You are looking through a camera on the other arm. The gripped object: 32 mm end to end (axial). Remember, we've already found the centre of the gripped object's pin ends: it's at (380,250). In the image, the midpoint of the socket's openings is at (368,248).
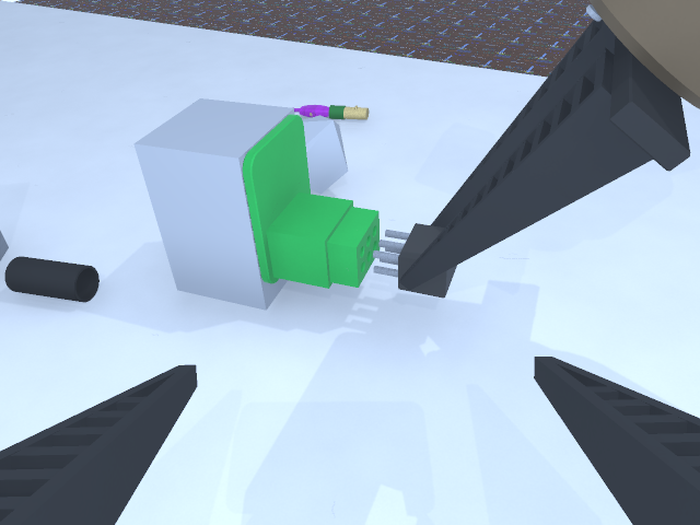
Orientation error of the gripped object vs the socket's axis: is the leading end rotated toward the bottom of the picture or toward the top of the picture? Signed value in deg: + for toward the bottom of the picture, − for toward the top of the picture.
0
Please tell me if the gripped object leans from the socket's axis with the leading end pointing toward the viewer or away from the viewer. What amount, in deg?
0°
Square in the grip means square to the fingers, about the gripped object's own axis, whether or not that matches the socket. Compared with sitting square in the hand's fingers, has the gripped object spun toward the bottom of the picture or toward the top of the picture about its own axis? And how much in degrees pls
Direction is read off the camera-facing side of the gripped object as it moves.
0°
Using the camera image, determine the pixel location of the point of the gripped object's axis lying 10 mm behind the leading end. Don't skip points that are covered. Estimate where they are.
(402,254)
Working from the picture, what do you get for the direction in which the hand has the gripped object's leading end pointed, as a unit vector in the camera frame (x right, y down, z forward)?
[-0.93, -0.18, 0.31]
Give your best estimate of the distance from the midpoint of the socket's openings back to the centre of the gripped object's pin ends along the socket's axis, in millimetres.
5
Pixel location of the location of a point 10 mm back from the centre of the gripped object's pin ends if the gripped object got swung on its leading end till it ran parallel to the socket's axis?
(402,254)
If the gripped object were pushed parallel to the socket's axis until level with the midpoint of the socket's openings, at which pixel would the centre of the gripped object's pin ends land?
(368,248)
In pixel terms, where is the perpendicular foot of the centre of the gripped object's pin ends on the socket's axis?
(380,250)
